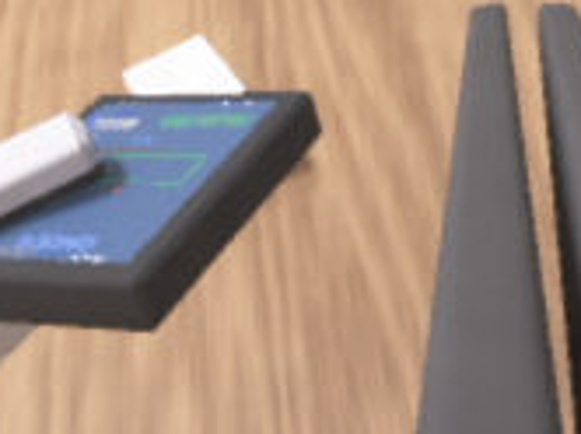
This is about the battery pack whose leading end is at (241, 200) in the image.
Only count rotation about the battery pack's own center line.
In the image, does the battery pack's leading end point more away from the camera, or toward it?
toward
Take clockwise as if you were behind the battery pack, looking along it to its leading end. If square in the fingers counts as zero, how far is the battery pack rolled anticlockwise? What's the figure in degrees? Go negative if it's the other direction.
10
